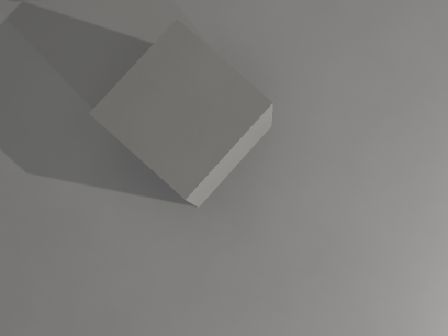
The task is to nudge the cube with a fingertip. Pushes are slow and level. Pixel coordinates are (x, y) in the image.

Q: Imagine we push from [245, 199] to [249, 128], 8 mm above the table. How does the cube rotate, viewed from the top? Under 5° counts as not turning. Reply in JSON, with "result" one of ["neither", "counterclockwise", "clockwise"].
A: {"result": "counterclockwise"}
